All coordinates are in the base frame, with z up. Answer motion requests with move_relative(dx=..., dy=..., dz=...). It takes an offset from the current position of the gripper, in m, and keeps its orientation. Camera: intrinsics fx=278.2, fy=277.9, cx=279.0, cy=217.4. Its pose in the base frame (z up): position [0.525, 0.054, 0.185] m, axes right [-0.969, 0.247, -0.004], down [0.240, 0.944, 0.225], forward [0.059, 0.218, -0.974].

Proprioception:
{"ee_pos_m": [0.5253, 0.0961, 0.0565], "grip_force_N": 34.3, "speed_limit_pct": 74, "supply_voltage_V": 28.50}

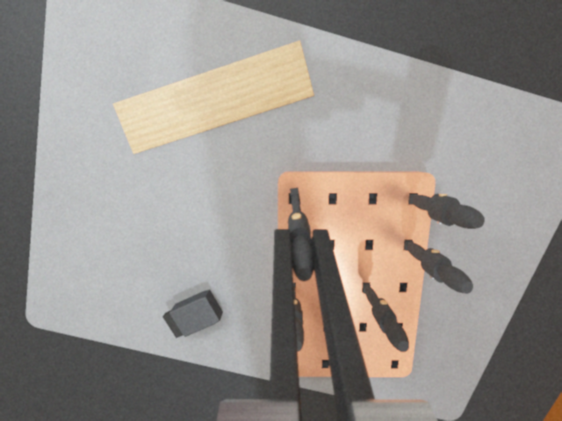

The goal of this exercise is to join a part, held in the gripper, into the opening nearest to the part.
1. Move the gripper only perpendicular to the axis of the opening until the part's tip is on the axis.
move_relative(dx=0.0022, dy=0.0081, dz=0.0000)
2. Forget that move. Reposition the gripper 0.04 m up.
move_relative(dx=0.0000, dy=0.0000, dz=0.0400)
